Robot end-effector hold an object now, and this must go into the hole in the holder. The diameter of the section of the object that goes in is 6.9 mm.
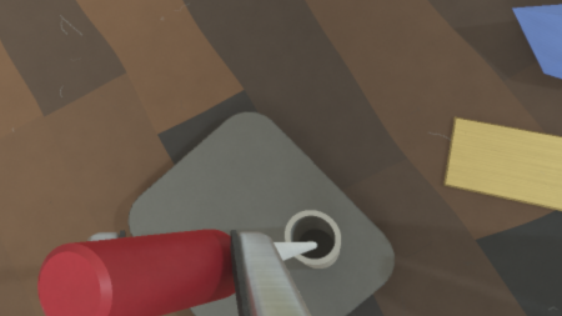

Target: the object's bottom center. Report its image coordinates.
[313, 245]
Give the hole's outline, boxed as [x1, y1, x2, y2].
[290, 215, 335, 259]
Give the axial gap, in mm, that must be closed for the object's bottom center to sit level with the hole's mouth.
Can't tell exactly from nearly end-on: roughly 5 to 25 mm. A side view would settle it.
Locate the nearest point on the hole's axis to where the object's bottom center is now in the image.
[311, 235]
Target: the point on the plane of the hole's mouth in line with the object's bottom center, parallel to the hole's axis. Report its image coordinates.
[314, 246]
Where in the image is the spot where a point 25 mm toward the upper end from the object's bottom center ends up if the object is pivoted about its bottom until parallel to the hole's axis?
[310, 239]
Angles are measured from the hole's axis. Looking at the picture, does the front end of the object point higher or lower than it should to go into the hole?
higher
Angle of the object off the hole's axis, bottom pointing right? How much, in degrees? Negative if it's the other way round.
17
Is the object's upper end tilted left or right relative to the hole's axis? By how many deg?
17° left
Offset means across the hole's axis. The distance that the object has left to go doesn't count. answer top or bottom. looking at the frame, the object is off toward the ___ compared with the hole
bottom
